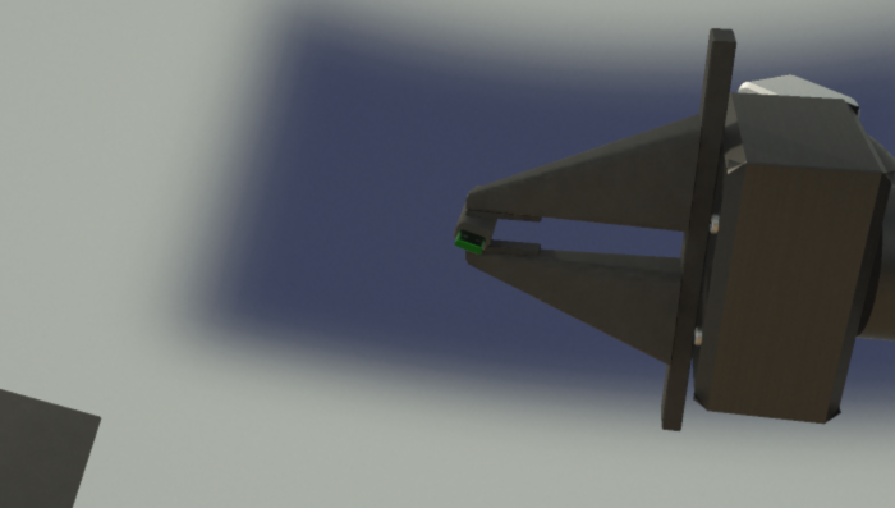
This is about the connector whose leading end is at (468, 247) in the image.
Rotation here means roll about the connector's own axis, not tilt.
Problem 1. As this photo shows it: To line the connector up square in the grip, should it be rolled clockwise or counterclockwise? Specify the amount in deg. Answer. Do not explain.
16° counterclockwise

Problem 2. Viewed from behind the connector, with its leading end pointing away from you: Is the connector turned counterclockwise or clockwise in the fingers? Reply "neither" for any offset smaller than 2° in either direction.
Counterclockwise
